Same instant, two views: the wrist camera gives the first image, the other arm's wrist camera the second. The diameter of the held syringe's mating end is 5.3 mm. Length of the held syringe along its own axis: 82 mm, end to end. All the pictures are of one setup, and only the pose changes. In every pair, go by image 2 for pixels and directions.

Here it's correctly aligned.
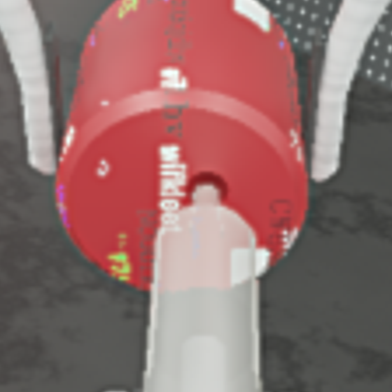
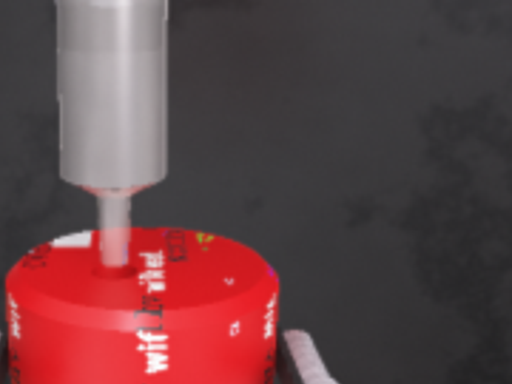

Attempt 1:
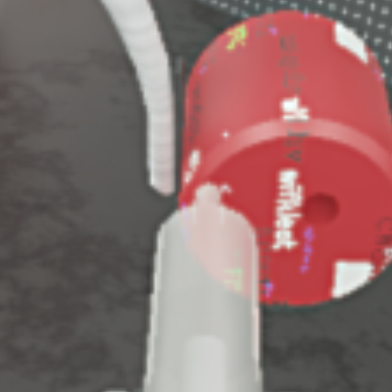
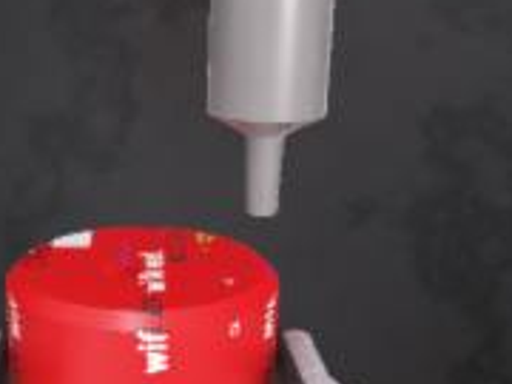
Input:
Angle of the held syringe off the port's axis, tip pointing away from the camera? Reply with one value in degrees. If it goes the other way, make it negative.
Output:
0
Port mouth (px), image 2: (114, 271)

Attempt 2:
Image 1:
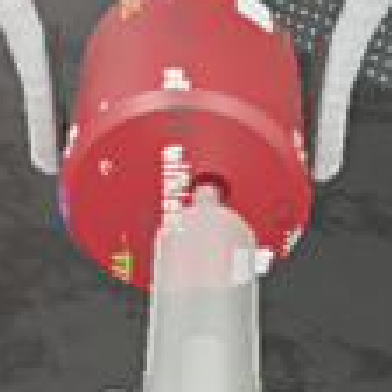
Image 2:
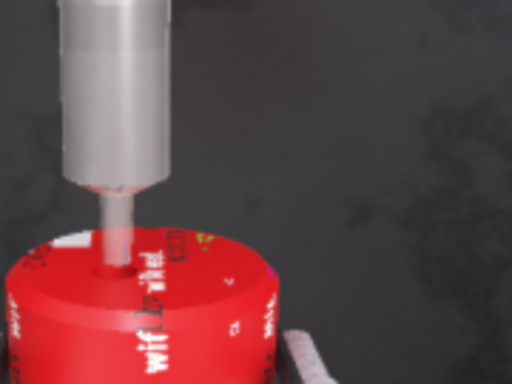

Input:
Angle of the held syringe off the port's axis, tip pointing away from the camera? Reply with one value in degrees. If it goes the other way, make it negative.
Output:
0
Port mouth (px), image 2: (114, 271)

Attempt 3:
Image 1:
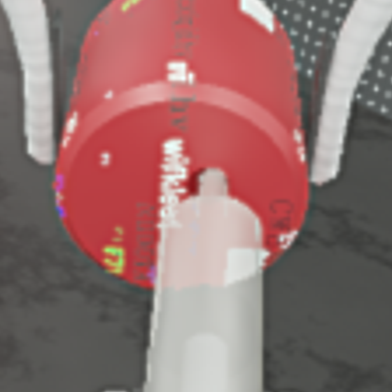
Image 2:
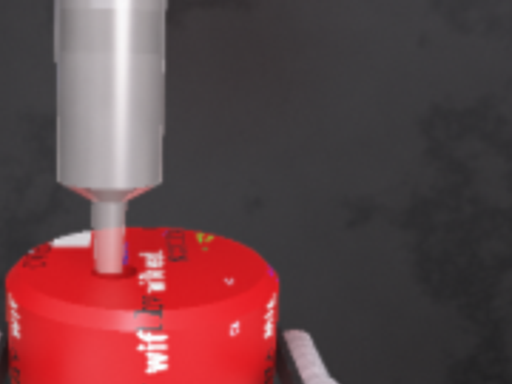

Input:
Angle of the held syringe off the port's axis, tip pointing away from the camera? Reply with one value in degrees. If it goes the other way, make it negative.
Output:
-5
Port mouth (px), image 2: (114, 271)

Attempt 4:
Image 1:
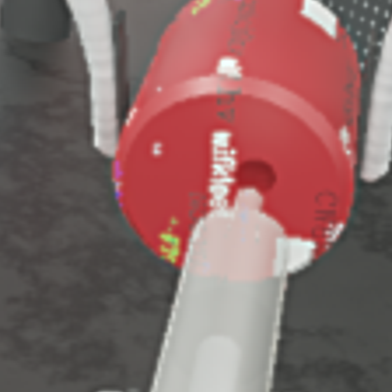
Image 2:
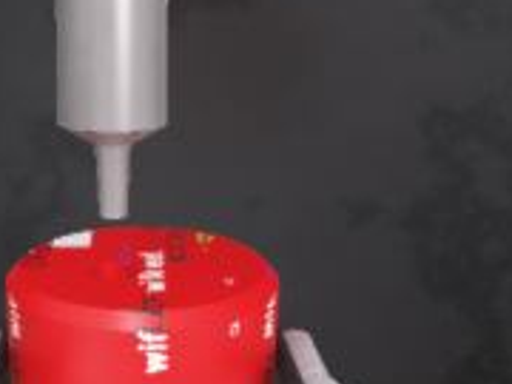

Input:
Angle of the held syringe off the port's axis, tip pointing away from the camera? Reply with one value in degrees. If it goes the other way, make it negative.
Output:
-2
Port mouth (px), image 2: (114, 271)

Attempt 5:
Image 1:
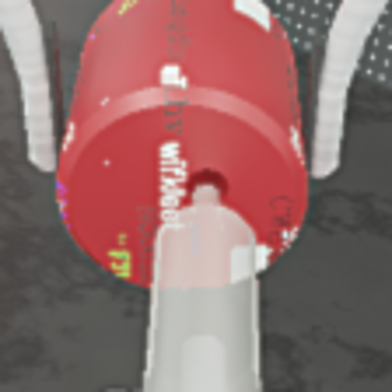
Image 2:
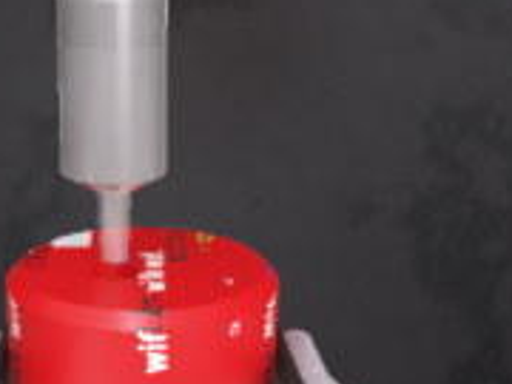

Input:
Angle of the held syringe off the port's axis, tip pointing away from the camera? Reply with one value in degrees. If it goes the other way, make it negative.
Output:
0
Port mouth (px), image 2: (114, 271)
